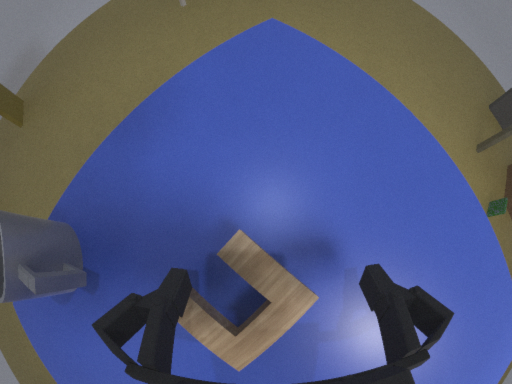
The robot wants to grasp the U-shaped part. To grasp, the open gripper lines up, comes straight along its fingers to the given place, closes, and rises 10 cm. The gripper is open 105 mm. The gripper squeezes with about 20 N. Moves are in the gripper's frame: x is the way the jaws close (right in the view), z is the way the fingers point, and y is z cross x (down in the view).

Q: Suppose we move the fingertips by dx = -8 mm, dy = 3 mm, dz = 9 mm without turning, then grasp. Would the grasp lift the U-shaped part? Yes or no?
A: No
